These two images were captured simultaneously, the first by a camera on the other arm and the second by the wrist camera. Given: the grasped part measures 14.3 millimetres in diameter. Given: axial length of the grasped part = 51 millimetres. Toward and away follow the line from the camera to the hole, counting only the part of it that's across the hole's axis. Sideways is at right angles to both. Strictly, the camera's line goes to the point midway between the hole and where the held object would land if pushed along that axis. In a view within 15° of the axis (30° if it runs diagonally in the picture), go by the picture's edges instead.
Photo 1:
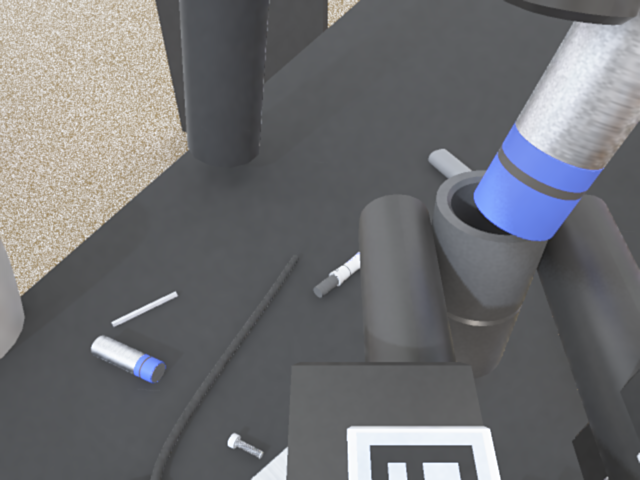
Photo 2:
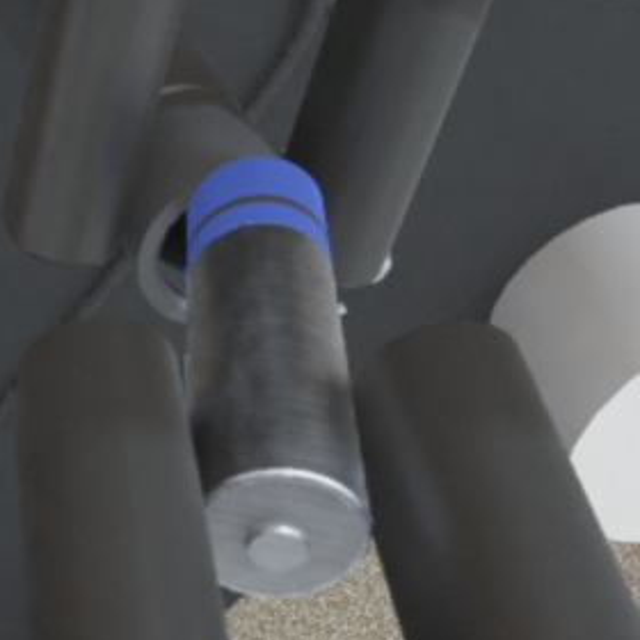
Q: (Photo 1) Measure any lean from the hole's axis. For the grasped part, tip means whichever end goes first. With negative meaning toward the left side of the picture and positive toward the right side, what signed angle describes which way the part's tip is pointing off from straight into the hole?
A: -14°
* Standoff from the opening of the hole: 4 mm
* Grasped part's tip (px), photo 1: (512, 213)
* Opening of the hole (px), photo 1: (494, 203)
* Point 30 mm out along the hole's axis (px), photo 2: (324, 418)
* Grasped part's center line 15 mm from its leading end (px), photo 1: (564, 135)
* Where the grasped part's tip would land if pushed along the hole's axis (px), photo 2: (243, 197)
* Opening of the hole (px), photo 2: (226, 252)
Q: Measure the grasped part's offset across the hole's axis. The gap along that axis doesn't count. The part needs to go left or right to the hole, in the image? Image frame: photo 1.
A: Left
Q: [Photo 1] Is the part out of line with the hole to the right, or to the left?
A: right
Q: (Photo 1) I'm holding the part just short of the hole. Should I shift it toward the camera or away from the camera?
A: I should shift it away from the camera.
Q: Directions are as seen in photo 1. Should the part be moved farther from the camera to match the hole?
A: Yes
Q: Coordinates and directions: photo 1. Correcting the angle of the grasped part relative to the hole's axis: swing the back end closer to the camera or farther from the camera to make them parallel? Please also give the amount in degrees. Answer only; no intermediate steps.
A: 10 deg closer
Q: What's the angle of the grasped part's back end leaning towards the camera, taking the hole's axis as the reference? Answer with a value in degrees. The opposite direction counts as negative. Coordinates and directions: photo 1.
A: -10
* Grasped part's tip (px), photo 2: (254, 214)
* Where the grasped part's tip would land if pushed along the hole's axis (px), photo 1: (507, 229)
